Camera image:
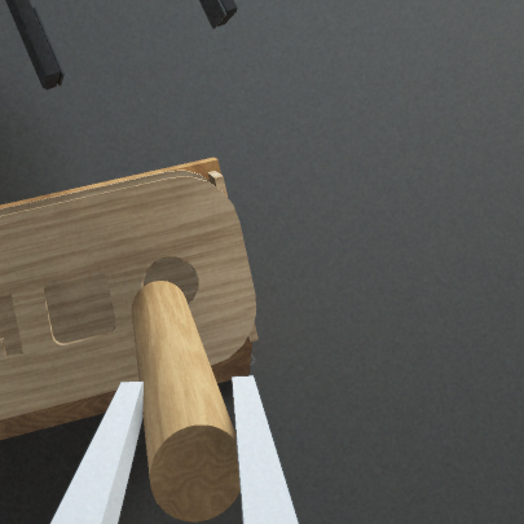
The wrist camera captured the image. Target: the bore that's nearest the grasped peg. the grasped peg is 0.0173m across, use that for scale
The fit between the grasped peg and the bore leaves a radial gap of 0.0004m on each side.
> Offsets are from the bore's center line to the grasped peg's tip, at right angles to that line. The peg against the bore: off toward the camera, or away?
away

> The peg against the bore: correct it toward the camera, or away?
toward the camera

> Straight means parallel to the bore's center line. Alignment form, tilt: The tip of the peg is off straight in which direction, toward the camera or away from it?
The tip is off straight by 3° toward the camera.

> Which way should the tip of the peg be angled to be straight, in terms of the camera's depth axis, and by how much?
Away from the camera, 3°

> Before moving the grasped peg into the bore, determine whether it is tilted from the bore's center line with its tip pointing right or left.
left

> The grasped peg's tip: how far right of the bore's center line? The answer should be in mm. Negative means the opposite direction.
-4.6

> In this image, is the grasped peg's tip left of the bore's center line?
yes

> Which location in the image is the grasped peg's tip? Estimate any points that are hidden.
[159, 308]

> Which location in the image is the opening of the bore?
[170, 285]

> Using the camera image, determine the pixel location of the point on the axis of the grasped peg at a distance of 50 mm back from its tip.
[177, 386]

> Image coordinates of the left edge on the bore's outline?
[143, 290]

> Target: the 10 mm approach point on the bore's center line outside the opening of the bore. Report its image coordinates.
[172, 294]

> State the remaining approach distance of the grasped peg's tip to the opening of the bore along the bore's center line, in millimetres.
11.9 mm

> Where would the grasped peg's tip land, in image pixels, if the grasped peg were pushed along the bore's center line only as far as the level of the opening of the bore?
[158, 297]
